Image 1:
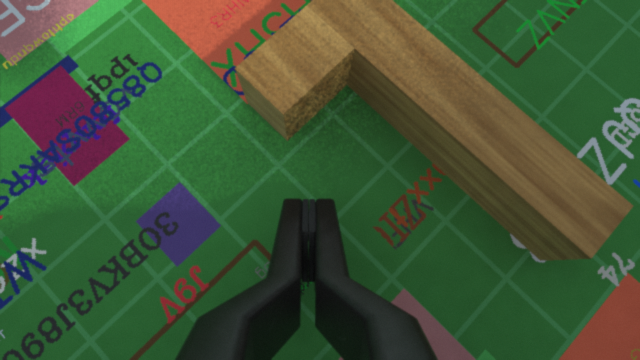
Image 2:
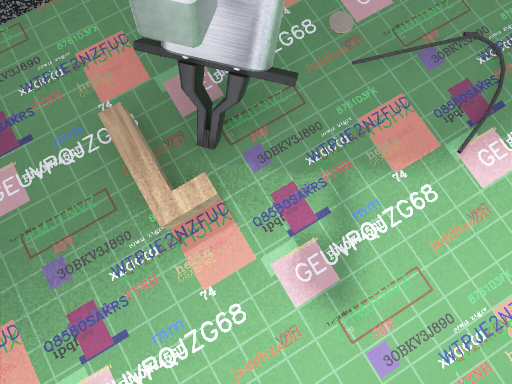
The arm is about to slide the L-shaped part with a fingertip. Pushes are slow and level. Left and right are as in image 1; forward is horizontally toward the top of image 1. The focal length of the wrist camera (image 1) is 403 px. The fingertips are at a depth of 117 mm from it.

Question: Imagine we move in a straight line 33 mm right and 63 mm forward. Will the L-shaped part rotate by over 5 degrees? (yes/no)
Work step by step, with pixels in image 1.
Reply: The push goes from [308, 224] to [411, 30].
In image 1, it goes mostly up.
The center of mass is at [415, 108]. Projected to the push's height, it's at [411, 114].
The push's line passes left of the center of mass.
Pushing up, left of the center of mass, turns it clockwise.
Answer: yes
